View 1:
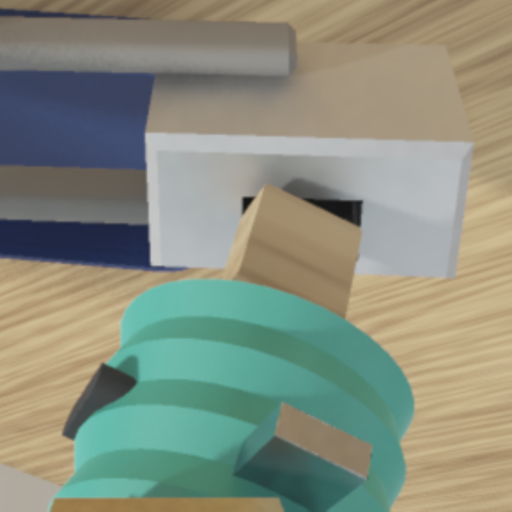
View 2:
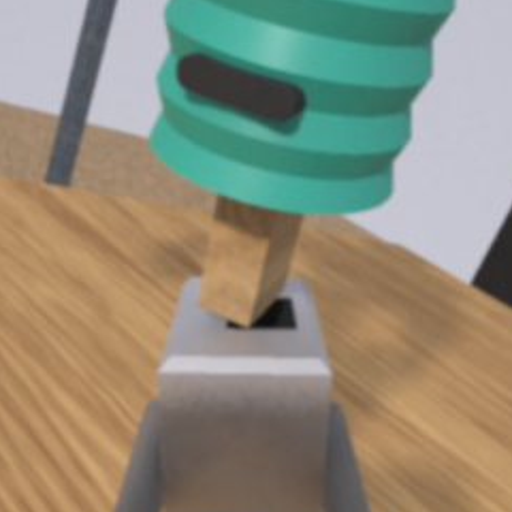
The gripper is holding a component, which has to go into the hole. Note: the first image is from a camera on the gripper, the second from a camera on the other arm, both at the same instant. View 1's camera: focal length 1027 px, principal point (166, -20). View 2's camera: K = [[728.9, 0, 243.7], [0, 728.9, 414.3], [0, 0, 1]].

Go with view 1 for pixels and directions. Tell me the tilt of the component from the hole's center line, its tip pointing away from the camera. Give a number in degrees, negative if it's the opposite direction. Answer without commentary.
-10
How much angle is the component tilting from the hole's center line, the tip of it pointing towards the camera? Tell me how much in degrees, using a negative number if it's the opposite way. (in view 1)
10
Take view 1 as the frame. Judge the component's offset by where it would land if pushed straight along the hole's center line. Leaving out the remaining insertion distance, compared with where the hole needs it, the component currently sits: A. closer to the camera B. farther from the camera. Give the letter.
A
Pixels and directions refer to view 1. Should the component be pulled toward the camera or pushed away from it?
pushed
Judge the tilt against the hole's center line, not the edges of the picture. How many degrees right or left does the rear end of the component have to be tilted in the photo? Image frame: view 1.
13° right.
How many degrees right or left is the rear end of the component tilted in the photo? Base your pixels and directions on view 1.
13° left.
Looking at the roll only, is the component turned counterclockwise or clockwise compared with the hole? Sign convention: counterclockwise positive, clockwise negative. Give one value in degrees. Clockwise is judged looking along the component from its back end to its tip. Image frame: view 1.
-23
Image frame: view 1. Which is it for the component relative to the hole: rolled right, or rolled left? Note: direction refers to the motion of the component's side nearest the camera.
Right
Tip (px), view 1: (301, 221)
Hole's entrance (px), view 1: (300, 229)
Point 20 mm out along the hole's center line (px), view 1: (306, 354)
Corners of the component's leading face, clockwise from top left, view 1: (267, 183), (360, 227), (333, 258), (244, 215)
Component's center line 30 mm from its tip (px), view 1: (241, 452)
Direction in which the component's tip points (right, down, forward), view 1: [0.30, -0.60, 0.74]
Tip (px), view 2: (241, 299)
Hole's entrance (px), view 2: (261, 312)
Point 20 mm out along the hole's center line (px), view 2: (264, 169)
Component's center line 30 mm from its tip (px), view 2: (290, 84)
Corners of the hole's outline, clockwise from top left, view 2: (228, 297), (292, 298), (297, 330), (226, 328)
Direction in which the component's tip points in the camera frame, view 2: [-0.19, 0.76, 0.62]
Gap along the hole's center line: 1.9 mm
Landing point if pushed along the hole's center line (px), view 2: (241, 312)
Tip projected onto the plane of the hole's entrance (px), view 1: (300, 211)
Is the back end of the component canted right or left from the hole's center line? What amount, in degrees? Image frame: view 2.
Right, 11 degrees
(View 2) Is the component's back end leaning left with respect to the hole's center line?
No
